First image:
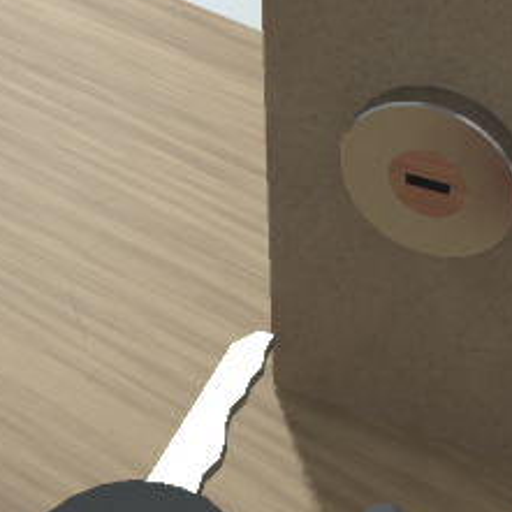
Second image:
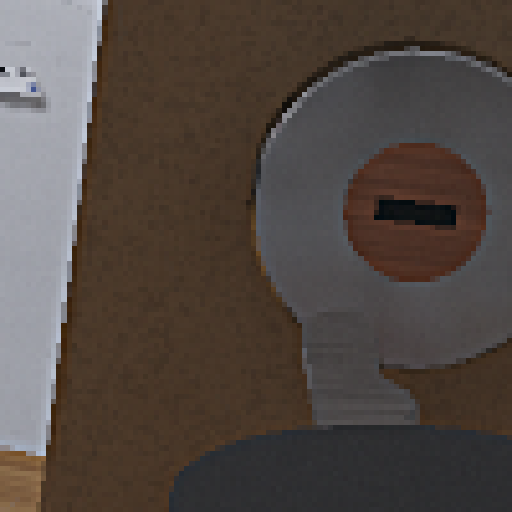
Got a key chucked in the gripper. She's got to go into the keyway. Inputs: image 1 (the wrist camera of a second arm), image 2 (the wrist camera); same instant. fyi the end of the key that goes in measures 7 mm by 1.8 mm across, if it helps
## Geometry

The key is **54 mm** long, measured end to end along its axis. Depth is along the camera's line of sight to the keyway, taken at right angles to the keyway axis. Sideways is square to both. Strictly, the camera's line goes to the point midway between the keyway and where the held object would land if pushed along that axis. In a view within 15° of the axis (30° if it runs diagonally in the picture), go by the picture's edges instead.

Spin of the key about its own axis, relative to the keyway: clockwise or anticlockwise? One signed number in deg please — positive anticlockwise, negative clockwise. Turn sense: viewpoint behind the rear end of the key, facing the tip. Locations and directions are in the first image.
8
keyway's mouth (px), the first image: (427, 183)
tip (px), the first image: (266, 337)
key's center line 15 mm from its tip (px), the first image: (218, 418)
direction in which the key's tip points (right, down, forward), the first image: [0.36, -0.58, 0.73]
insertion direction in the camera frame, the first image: [0.38, -0.57, 0.73]
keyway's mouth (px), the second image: (415, 212)
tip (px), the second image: (345, 320)
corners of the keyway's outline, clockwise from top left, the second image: (377, 196), (457, 206), (454, 229), (374, 218)
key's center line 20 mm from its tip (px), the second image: (364, 407)
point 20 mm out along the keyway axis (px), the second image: (433, 274)
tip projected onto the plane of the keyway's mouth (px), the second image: (323, 188)
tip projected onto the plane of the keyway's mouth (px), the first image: (376, 164)
